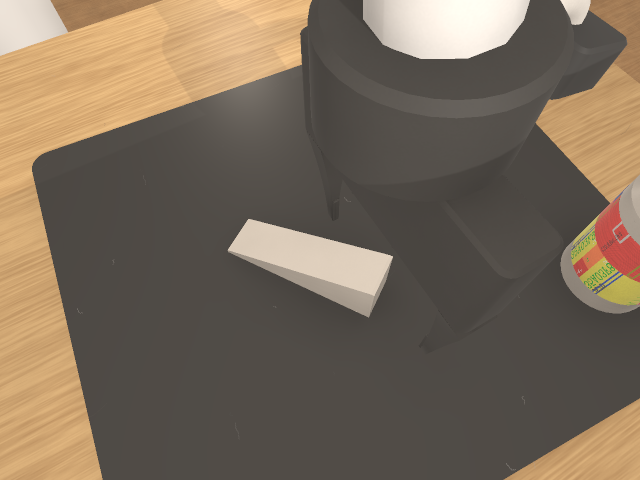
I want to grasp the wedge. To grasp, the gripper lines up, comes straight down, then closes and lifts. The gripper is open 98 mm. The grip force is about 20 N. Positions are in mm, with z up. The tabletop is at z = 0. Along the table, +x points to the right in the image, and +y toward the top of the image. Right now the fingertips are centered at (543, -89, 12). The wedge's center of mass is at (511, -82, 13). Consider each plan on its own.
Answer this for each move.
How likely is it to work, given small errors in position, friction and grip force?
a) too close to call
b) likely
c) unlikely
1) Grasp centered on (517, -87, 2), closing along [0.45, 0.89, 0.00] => b
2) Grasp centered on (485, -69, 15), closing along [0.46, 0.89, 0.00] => a
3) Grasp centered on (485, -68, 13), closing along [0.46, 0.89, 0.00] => b
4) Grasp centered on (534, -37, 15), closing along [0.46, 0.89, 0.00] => c
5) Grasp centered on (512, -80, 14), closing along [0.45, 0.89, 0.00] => b
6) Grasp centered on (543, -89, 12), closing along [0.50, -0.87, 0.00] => c
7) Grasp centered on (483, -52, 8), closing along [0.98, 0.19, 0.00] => c
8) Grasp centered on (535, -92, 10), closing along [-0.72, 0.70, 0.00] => c
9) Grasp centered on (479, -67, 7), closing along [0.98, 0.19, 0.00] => c
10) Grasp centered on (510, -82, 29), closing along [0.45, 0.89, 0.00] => c
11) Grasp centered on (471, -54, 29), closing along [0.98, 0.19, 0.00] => c
